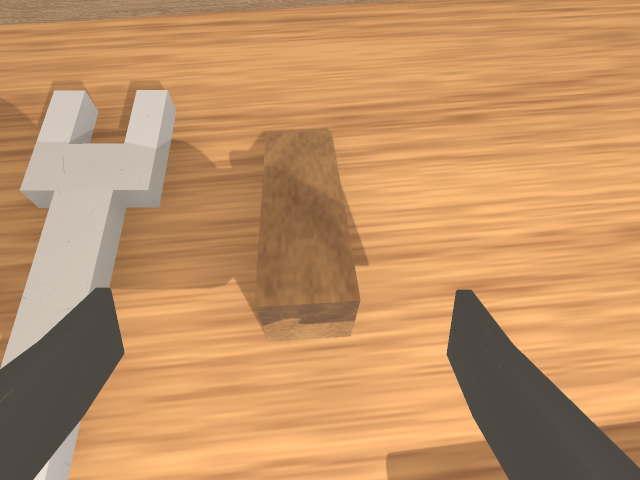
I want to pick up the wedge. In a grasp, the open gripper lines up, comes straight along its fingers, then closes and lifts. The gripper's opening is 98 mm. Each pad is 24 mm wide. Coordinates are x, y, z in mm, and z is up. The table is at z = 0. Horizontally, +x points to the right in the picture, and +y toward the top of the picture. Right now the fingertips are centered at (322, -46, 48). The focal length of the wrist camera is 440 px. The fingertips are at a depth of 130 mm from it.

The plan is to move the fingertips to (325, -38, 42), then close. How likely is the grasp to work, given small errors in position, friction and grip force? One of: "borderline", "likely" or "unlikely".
borderline

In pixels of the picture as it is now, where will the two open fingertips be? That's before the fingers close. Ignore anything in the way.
(137, 302) and (451, 303)
